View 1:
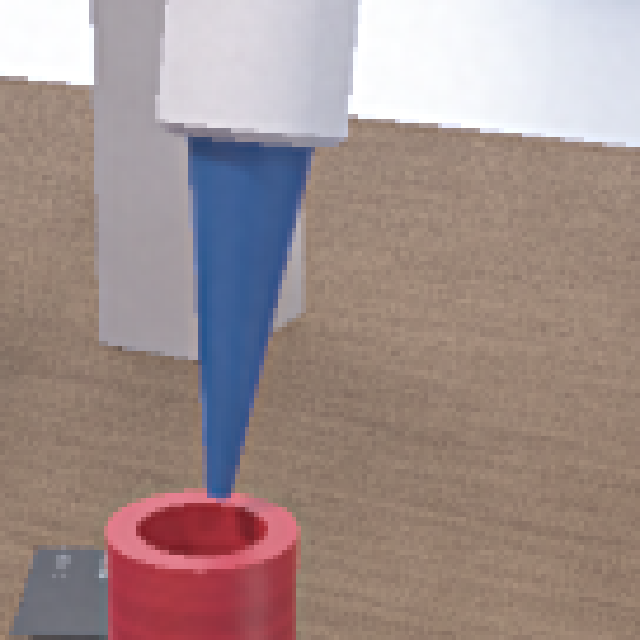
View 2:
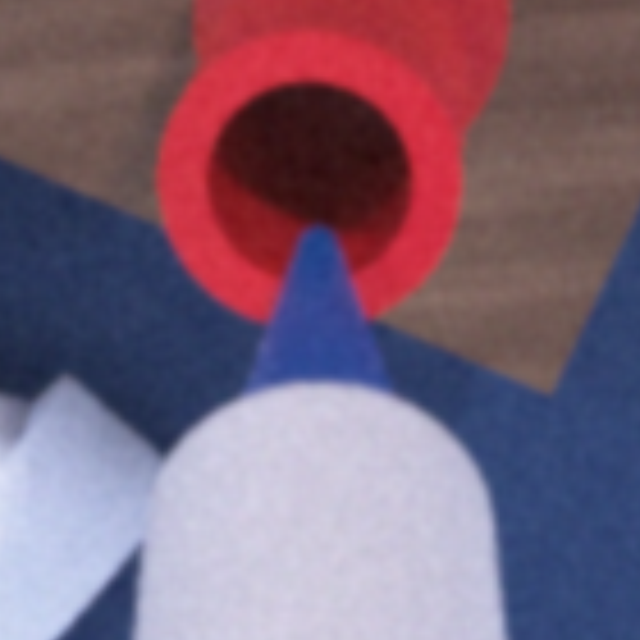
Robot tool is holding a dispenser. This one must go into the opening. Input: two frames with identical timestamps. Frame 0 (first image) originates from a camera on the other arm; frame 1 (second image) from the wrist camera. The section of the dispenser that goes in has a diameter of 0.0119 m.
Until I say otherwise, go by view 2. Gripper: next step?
Swing the dispenser's rear end 3° left and 12° toward the top of the picture, pivoting on its tip. Move the dispenser 0.5 mm left and 3.4 mm toward the top of the picture. Then guide it straight in.
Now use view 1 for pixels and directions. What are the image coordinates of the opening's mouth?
(201, 528)
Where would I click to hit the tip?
(218, 496)
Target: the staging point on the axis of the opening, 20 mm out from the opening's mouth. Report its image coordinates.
(200, 325)
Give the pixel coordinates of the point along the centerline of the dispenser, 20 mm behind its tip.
(237, 285)
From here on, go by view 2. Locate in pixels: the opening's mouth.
(309, 182)
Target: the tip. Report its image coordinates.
(318, 245)
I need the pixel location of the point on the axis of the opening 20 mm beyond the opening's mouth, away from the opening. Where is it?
(290, 259)
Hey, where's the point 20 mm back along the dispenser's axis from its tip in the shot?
(318, 403)
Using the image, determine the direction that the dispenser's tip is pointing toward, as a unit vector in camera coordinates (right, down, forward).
[-0.06, -0.47, 0.88]
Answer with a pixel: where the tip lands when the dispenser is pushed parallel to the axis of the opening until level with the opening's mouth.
(319, 237)
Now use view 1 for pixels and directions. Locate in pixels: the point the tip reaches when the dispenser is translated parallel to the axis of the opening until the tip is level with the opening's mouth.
(218, 515)
